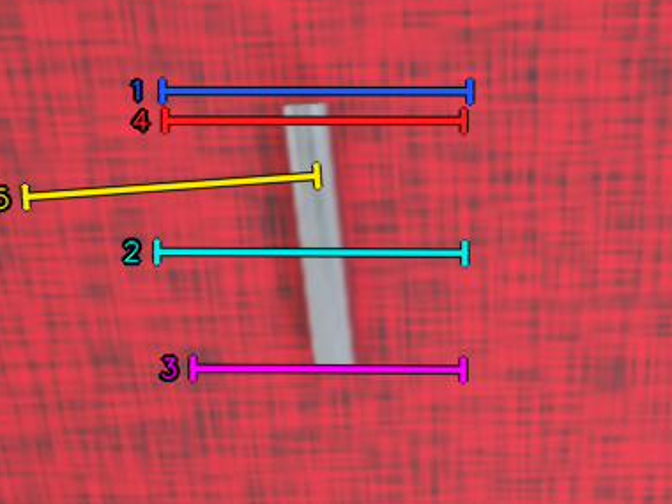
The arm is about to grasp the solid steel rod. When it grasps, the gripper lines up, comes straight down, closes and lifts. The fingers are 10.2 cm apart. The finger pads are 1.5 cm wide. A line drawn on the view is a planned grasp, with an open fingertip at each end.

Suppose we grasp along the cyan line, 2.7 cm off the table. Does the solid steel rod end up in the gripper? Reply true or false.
false
